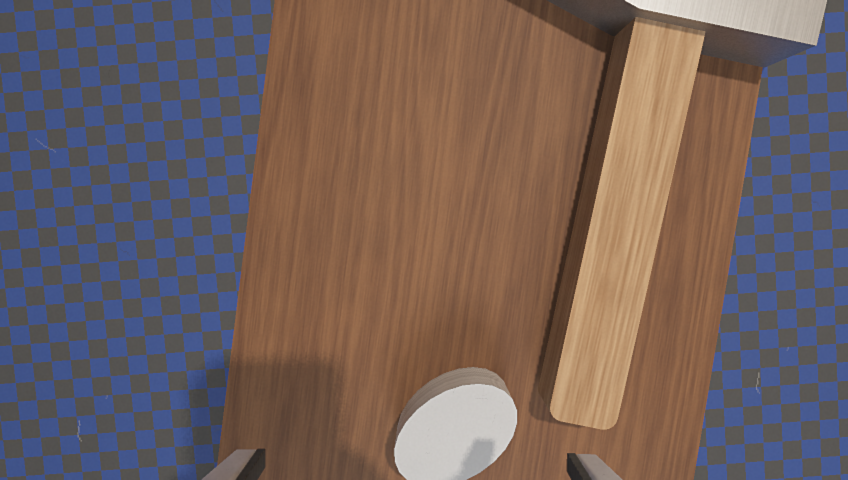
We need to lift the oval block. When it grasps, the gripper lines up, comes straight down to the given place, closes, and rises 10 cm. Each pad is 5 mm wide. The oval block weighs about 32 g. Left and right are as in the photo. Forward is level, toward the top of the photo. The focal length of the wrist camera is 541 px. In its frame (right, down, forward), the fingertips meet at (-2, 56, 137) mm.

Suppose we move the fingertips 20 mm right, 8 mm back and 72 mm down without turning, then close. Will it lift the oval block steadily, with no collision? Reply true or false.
false
